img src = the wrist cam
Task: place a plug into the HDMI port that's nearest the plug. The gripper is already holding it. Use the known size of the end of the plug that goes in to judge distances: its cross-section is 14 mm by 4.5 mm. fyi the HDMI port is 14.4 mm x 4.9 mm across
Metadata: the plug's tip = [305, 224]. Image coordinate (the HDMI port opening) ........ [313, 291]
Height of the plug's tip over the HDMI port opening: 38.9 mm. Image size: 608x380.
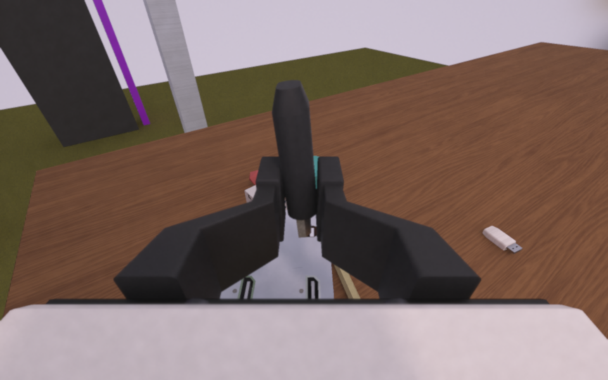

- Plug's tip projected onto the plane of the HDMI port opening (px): [306, 285]
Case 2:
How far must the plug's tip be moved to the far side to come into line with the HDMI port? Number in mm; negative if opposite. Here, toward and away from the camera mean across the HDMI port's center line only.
-3.1
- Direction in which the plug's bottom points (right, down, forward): [0.09, 0.84, 0.54]
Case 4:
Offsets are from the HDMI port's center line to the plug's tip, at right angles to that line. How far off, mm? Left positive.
3.0 mm
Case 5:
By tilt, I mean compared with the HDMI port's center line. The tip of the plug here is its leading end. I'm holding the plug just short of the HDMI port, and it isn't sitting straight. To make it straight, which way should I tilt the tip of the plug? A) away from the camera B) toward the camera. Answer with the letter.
A
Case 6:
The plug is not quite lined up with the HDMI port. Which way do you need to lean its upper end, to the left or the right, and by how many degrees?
To the right, 4°
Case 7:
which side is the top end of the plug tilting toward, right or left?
left
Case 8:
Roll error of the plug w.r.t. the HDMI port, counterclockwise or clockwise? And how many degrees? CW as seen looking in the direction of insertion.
1° counterclockwise
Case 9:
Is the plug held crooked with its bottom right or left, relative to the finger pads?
Right
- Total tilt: 7°
